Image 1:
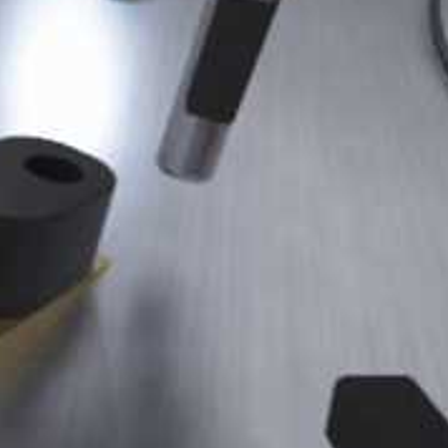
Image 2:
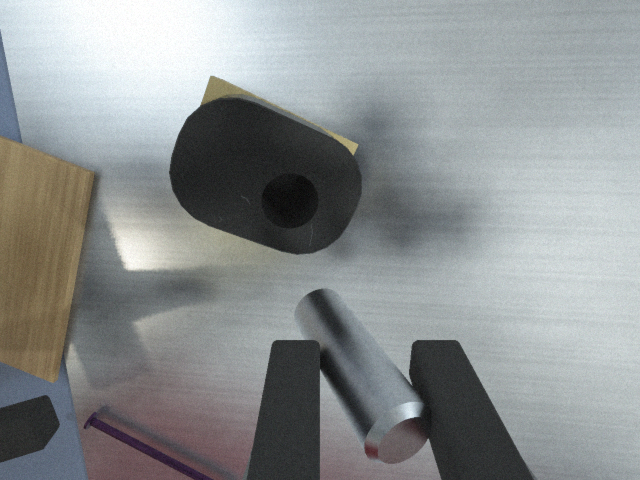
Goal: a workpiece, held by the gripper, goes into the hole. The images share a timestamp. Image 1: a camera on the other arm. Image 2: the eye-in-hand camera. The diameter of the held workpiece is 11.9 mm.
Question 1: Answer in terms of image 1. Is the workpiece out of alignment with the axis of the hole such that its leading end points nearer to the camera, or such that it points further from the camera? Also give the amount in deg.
nearer, 13°
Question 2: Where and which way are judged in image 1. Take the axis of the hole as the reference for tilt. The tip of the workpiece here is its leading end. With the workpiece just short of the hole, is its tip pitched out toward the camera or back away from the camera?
Out toward the camera
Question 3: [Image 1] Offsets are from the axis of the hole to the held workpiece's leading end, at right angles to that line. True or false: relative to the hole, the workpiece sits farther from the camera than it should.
True
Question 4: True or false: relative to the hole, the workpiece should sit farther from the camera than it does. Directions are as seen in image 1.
False
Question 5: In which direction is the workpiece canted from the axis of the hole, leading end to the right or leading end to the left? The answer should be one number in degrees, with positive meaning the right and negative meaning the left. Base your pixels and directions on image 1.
-1
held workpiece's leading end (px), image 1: (181, 176)
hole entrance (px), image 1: (54, 168)
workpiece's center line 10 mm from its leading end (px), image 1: (197, 128)
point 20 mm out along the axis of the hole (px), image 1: (77, 72)
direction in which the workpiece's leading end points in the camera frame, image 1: [-0.27, 0.93, 0.26]
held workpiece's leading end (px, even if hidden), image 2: (316, 308)
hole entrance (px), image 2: (290, 201)
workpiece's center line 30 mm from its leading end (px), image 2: (381, 405)
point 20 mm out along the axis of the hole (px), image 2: (299, 236)
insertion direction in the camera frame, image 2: [-0.14, -0.38, 0.91]
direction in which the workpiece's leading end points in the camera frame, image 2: [-0.36, -0.38, 0.85]
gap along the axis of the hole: 4 mm
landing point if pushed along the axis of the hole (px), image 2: (314, 300)
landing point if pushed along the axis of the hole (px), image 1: (175, 192)
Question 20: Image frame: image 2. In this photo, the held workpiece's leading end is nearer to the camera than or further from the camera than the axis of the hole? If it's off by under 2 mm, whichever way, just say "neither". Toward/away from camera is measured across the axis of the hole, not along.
further
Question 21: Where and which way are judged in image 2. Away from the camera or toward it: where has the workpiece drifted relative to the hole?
Away from it
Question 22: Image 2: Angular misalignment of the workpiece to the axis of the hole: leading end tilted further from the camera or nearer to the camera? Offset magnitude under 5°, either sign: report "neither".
neither
